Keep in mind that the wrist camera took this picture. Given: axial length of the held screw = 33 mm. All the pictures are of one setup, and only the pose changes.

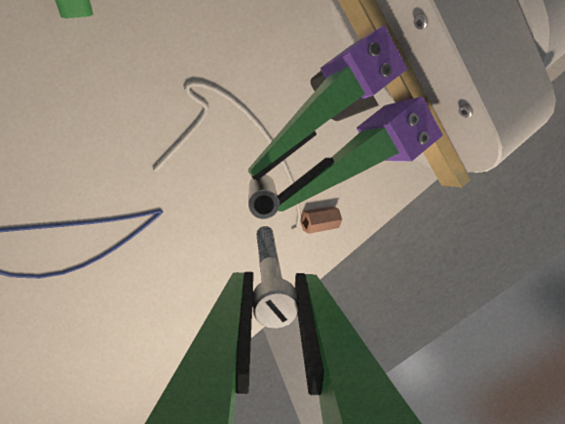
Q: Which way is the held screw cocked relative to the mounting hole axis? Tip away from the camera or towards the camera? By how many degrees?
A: 6° towards
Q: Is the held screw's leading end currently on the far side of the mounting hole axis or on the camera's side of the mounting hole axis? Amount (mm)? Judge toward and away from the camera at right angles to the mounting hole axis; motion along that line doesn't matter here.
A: 4.5 mm to the far side
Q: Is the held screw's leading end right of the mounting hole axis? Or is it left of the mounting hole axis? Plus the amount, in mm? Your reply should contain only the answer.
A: 0.6 mm left
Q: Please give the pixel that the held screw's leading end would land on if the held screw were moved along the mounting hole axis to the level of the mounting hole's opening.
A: x=263, y=218
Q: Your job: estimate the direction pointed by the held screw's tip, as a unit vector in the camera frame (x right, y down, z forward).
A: [-0.07, -0.39, 0.92]

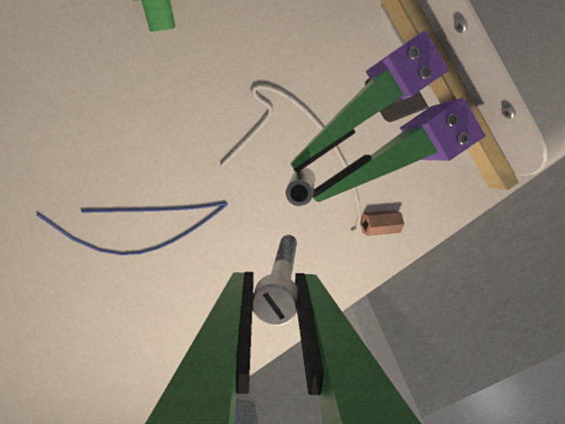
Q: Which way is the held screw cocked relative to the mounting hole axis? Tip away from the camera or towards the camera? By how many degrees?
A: 0°
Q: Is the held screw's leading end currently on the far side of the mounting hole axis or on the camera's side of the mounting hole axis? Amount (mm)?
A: 7.1 mm to the far side
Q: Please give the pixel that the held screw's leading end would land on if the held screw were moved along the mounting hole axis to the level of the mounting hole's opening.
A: x=297, y=212
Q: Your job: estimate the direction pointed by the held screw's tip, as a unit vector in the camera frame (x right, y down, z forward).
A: [0.15, -0.27, 0.95]

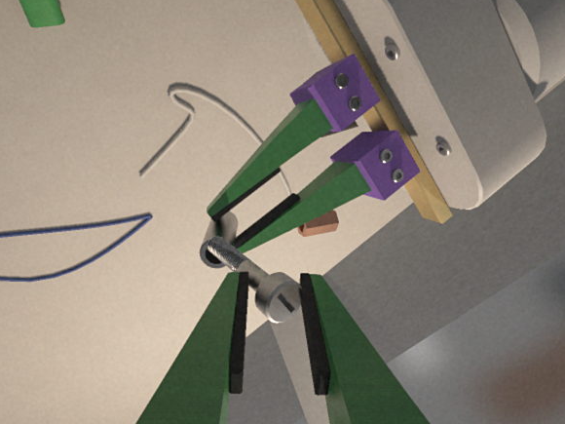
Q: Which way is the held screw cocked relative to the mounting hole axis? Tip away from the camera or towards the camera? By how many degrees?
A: 10° away
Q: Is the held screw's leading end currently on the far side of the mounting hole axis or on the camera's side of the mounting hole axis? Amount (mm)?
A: 5.3 mm to the camera's side
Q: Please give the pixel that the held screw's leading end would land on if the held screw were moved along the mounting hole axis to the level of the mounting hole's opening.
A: x=216, y=237
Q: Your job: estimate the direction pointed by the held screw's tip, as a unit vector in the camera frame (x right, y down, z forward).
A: [-0.55, -0.27, 0.79]

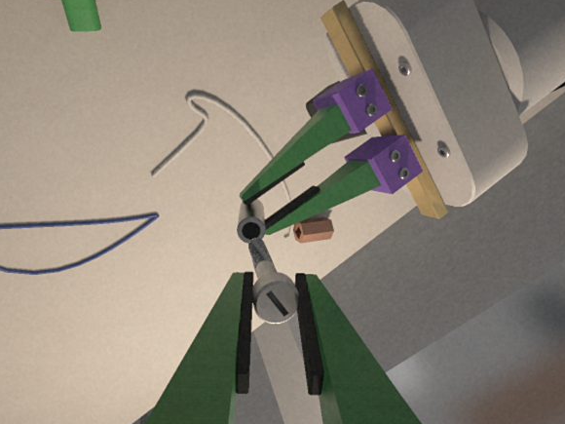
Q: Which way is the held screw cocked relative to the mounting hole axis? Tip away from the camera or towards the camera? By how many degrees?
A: 3° away
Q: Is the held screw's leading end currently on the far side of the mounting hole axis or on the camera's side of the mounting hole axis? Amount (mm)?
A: 2.9 mm to the camera's side
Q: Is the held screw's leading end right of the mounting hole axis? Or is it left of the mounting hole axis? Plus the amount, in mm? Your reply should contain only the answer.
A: 1.7 mm right
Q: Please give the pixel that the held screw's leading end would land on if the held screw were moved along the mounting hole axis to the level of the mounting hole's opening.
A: x=256, y=223
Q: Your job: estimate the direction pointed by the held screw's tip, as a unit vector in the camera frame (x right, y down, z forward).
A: [-0.15, -0.23, 0.96]

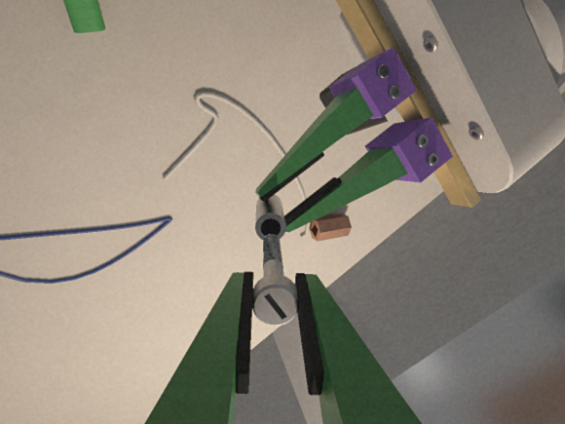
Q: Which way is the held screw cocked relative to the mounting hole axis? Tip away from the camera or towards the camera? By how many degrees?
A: 0°
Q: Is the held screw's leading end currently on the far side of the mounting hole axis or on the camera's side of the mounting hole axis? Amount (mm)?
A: 0.0 mm
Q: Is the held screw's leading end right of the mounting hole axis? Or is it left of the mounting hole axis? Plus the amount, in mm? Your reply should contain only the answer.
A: 0.0 mm
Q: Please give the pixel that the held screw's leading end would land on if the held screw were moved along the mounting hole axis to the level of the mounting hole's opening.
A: x=270, y=228
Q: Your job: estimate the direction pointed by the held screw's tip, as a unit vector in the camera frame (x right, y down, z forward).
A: [-0.01, -0.28, 0.96]

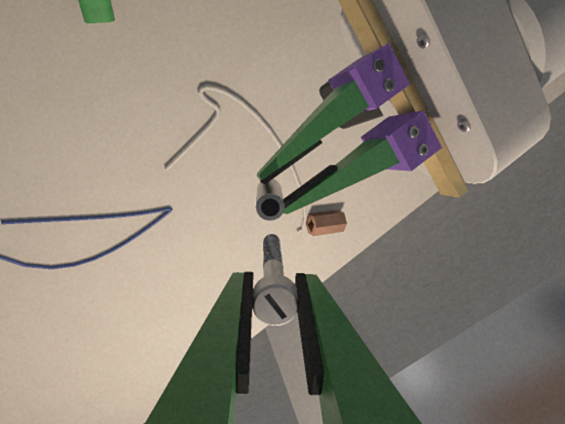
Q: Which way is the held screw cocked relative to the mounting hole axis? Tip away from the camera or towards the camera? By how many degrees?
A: 0°
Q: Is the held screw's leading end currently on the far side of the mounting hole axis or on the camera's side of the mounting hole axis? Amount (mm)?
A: 3.7 mm to the far side
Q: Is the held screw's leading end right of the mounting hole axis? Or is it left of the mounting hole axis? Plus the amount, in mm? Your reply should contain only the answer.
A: 0.3 mm left
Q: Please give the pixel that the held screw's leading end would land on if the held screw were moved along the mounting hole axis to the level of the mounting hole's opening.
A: x=270, y=217
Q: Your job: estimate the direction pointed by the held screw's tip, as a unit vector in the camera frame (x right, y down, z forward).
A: [-0.01, -0.28, 0.96]

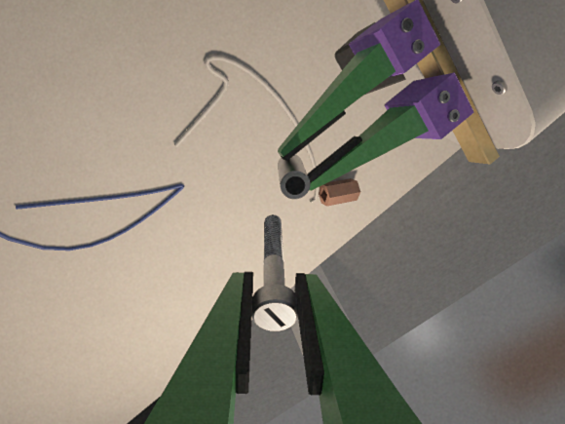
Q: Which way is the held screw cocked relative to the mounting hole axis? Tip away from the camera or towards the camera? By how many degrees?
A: 11° towards
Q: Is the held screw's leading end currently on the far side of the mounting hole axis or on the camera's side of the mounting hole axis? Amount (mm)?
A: 3.0 mm to the far side
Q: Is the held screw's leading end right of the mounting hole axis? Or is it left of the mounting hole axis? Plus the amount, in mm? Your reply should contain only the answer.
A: 8.3 mm left
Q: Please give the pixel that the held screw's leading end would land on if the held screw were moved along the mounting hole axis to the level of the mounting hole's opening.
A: x=271, y=197
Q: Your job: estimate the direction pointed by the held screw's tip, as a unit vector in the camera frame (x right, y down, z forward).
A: [0.00, -0.54, 0.84]

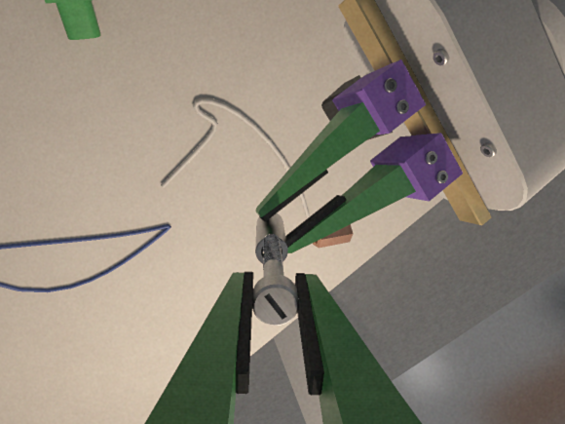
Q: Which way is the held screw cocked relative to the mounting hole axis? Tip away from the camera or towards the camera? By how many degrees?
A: 0°
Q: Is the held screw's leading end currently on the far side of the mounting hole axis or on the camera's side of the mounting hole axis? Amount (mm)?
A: 4.7 mm to the camera's side
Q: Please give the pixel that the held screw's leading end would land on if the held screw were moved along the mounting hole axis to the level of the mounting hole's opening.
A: x=271, y=237
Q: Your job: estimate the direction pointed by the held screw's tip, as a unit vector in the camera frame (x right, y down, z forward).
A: [-0.01, -0.28, 0.96]
